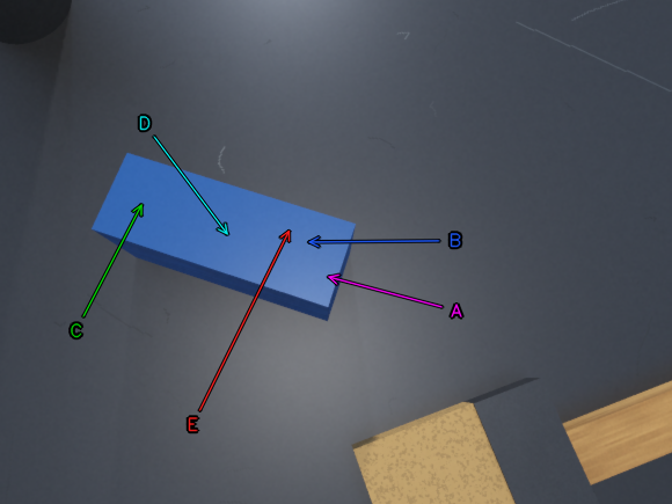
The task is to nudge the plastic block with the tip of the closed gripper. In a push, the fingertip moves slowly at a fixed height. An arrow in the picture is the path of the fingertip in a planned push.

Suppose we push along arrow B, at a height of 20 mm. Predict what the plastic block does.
It slides along with almost no turn.
